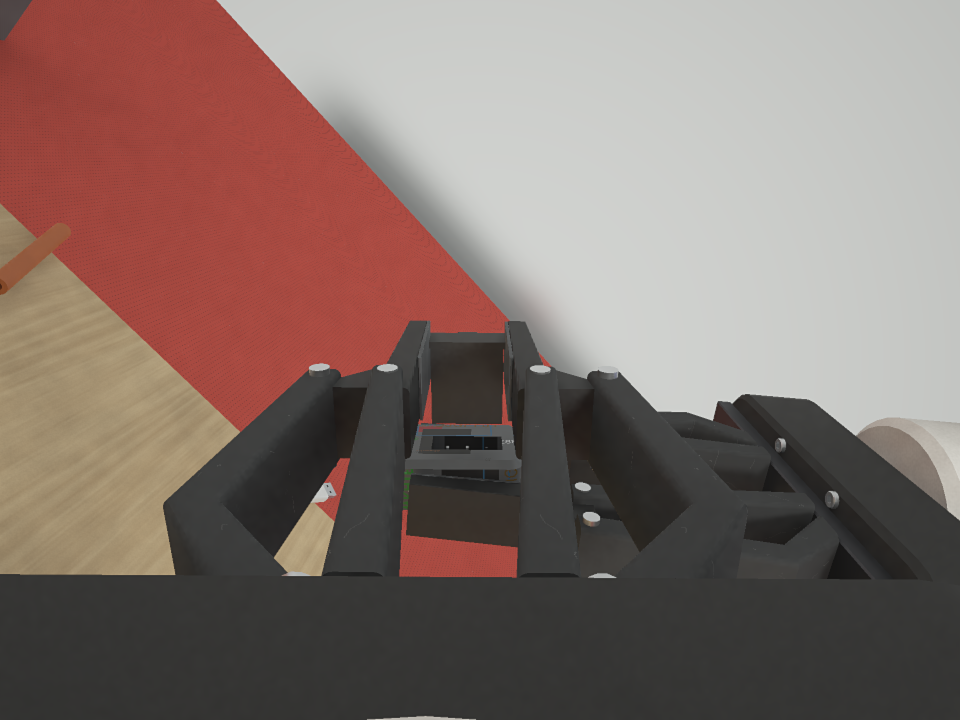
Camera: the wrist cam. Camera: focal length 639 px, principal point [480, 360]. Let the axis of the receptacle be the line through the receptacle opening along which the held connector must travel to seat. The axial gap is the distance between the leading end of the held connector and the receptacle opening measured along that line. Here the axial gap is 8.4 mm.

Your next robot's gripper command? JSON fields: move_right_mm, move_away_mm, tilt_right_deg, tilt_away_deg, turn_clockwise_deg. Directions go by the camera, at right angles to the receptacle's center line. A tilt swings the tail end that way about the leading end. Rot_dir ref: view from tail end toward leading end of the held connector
{"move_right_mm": 0.0, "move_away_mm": 0.0, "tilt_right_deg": 0, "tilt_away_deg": 0, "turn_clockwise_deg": 0}
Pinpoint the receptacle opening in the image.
[467, 442]
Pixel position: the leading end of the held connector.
[467, 418]
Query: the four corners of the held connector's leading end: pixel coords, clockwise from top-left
[433, 412], [501, 412], [502, 424], [431, 424]
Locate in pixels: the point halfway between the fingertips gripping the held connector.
[467, 348]
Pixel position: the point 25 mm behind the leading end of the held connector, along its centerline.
[467, 340]
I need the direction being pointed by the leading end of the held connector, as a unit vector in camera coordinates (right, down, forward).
[-0.01, 0.94, 0.34]
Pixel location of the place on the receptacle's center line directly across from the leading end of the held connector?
[467, 418]
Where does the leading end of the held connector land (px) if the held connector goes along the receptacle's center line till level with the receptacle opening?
[467, 442]
